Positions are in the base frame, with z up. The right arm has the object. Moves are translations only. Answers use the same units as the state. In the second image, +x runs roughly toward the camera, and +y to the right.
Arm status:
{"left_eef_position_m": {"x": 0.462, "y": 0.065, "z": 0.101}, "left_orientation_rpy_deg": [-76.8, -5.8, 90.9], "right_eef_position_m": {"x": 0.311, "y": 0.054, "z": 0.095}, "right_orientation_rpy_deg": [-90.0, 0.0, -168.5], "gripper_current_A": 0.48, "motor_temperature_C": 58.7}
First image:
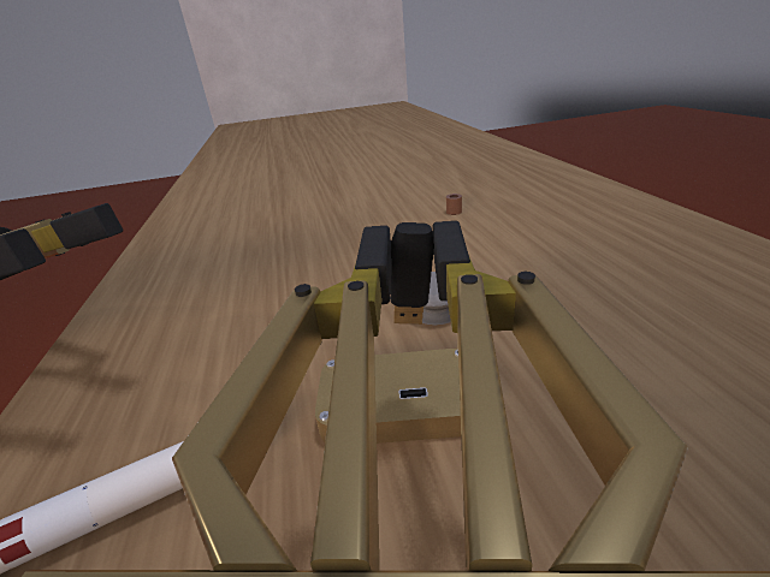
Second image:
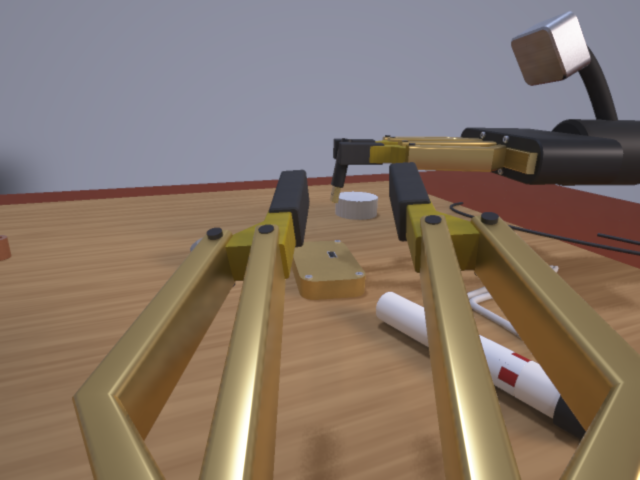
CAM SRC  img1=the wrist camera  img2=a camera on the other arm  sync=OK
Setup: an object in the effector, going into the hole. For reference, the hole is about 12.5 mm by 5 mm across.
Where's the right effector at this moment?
{"x": 0.311, "y": 0.054, "z": 0.095}

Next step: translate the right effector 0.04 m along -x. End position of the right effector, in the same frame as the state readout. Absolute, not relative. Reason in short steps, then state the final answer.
Now at {"x": 0.311, "y": 0.054, "z": 0.095}
Move by {"x": -0.040, "y": 0.000, "z": 0.000}
x: 0.311 - 0.040 = 0.271
y: 0.054 + 0.000 = 0.054
z: 0.095 + 0.000 = 0.095
=> {"x": 0.271, "y": 0.054, "z": 0.095}
